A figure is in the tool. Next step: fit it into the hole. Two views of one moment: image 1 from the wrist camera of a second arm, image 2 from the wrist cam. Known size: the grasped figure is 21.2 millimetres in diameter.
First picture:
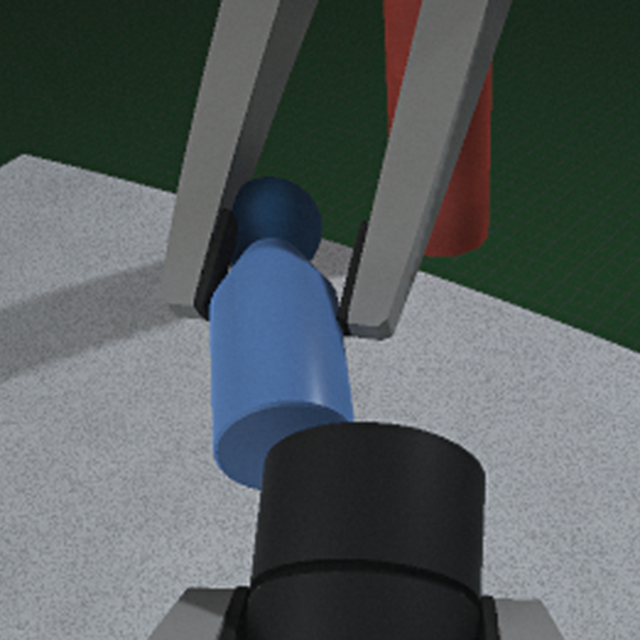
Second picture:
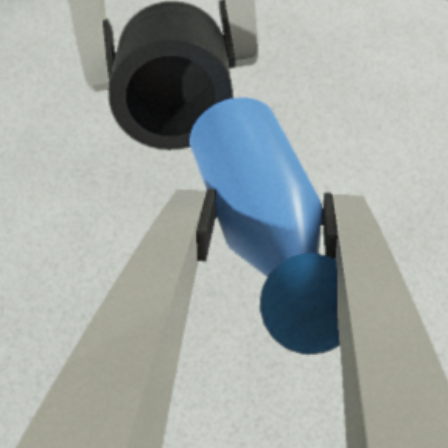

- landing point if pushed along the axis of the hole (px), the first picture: (280, 492)
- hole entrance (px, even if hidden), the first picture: (374, 472)
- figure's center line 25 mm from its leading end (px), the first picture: (276, 330)
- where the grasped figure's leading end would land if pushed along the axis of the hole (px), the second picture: (231, 119)
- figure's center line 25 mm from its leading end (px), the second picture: (266, 206)
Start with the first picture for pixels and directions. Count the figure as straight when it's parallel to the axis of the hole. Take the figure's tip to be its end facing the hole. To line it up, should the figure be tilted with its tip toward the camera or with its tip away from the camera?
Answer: Tilt it 13° with its tip away from the camera.
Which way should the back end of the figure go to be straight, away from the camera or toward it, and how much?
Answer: Toward the camera, 13 degrees.
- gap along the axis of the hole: 6.6 mm
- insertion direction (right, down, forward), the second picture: [-0.12, -0.60, 0.79]
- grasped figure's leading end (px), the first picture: (285, 451)
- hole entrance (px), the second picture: (170, 97)
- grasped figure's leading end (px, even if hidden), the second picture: (233, 132)
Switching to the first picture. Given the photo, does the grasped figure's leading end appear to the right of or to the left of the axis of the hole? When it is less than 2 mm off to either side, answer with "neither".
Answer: left
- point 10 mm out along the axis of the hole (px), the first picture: (380, 407)
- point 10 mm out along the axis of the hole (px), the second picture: (170, 116)
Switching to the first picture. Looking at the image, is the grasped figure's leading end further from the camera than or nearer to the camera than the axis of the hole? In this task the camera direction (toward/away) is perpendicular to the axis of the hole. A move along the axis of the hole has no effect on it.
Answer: further
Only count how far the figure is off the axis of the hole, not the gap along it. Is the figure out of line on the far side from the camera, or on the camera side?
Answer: On the far side from the camera, 9.6 mm.
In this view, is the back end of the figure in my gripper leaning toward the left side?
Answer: Yes
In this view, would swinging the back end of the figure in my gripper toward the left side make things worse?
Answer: Yes
